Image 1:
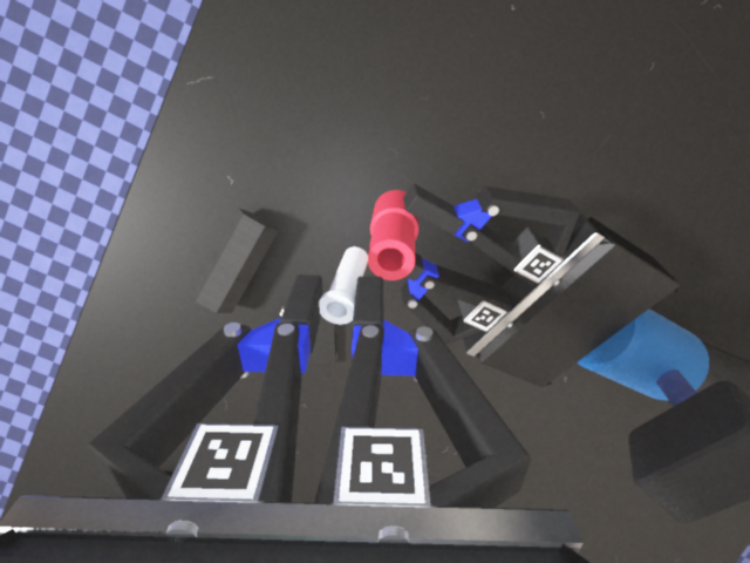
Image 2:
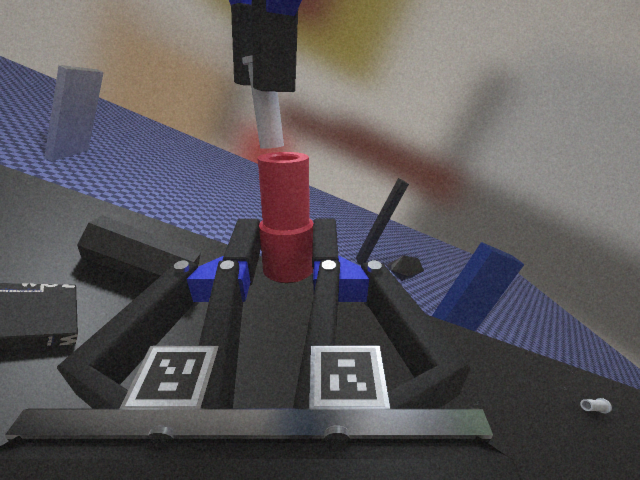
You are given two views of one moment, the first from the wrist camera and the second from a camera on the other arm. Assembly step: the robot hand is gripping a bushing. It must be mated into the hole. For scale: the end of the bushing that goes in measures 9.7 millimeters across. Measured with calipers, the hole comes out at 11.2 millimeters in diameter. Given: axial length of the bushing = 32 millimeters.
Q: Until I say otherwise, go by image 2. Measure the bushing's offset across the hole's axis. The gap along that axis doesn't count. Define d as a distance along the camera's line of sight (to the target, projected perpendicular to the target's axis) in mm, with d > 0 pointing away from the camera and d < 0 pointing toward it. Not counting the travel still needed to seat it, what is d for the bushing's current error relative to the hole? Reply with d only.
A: 13.4
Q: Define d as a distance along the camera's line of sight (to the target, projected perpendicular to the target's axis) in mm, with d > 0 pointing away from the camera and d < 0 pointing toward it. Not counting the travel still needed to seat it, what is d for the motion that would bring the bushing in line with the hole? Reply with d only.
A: -13.4
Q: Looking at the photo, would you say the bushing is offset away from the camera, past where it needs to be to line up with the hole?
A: Yes
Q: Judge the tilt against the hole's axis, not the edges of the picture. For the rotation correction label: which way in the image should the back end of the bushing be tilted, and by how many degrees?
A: Right, 4.4°
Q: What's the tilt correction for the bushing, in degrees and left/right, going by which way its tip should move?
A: 4.4° left
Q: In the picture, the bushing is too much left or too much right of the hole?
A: Too much left
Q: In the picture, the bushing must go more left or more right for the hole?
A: More right
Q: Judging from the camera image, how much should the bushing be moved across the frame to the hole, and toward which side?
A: 4.1 mm toward the right
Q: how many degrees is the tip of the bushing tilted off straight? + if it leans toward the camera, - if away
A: +3.0°
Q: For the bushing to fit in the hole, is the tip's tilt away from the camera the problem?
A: No
